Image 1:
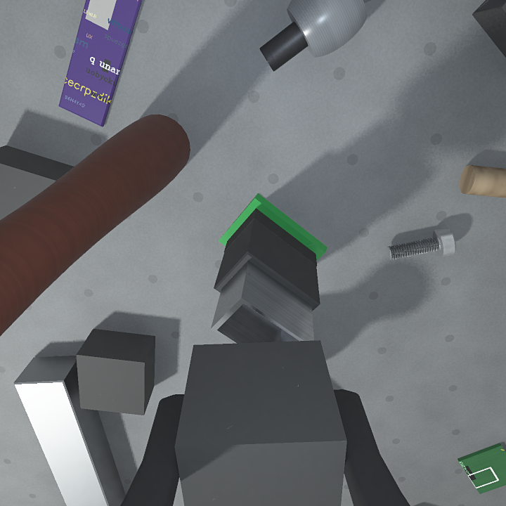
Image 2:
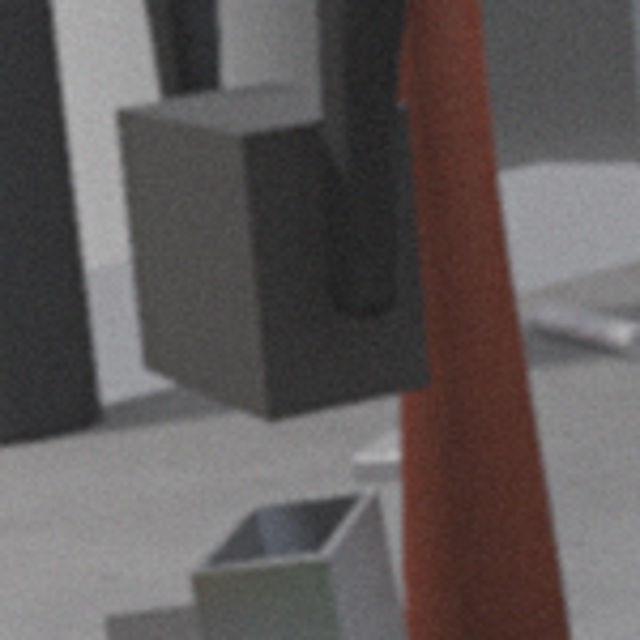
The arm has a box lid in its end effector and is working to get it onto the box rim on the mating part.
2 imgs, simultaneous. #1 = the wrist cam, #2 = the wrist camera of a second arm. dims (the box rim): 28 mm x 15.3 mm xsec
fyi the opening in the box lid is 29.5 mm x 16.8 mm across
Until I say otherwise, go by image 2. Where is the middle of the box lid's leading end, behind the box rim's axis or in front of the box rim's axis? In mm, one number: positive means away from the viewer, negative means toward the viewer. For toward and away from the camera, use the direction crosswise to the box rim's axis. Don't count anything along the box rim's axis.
1.4
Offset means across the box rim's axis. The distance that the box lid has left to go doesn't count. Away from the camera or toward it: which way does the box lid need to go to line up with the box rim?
toward
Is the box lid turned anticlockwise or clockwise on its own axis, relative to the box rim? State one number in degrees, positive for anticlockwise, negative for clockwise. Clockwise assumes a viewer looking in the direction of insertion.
40
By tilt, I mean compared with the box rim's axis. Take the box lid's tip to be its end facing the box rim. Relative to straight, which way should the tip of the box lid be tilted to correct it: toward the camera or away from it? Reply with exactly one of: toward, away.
toward
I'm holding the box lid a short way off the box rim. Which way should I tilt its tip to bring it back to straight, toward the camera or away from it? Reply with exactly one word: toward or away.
toward
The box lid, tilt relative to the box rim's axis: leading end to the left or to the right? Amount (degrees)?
6° left
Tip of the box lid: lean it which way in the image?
Right
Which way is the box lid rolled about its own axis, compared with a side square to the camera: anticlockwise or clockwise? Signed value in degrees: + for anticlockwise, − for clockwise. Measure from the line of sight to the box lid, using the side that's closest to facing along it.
26
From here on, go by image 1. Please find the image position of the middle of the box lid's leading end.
[257, 371]
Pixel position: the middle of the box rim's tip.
[262, 338]
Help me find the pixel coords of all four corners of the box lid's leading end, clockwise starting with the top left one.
[193, 344], [320, 339], [317, 396], [200, 401]
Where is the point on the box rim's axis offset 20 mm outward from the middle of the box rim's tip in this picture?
[257, 390]
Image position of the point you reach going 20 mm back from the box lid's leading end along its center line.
[260, 434]
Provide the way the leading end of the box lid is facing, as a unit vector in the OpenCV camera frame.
[-0.02, -0.43, 0.90]
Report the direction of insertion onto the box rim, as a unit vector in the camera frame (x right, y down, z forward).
[0.09, -0.49, 0.87]
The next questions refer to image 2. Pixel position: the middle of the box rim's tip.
[286, 528]
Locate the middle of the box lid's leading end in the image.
[281, 379]
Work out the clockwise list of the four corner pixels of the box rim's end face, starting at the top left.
[251, 503], [377, 486], [326, 556], [188, 574]
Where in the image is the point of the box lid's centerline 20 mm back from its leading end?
[264, 200]
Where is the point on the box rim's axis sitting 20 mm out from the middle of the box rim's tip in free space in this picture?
[251, 354]
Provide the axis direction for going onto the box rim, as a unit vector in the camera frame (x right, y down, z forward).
[0.21, 0.96, 0.20]
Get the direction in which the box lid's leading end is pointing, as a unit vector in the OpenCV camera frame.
[0.11, 0.96, 0.27]
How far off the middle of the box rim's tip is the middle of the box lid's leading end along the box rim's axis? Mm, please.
16.4 mm
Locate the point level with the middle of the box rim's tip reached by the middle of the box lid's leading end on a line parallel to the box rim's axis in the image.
[309, 521]
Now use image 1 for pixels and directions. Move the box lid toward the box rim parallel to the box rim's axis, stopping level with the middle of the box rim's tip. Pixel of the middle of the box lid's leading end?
[262, 330]
